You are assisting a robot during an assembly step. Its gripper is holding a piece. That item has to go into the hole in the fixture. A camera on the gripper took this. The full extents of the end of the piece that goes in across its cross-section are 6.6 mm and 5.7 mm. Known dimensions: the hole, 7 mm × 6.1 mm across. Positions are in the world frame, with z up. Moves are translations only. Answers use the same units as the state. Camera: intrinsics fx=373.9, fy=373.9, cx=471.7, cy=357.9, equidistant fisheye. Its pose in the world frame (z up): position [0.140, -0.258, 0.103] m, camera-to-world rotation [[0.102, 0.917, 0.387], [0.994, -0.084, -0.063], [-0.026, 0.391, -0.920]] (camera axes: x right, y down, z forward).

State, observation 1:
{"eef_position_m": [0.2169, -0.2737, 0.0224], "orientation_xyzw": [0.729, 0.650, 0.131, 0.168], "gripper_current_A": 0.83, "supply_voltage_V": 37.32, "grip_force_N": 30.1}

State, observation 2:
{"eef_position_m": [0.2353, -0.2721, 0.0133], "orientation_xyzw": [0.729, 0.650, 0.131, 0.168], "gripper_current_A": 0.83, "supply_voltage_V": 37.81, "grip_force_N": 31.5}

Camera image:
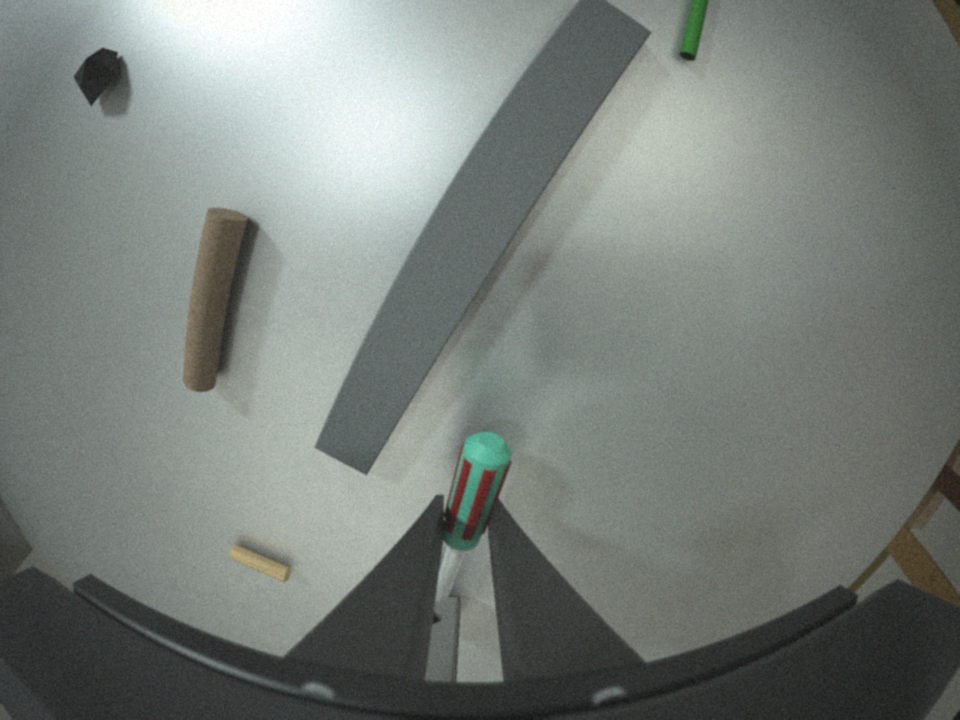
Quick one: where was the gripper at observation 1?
[0.2169, -0.2737, 0.0224]
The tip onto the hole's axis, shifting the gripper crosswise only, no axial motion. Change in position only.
[-0.0003, -0.0028, 0.0030]
